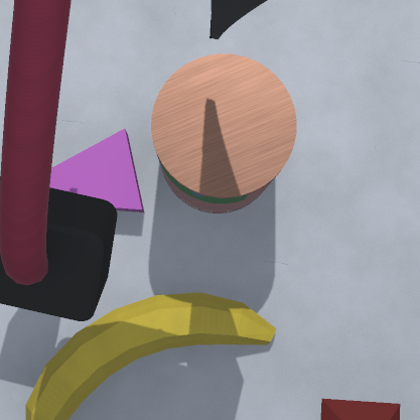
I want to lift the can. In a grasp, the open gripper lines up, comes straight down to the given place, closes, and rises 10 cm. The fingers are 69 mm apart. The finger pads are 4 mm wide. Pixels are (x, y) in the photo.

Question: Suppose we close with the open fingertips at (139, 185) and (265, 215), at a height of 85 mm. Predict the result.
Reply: It slips out as the fingers close.
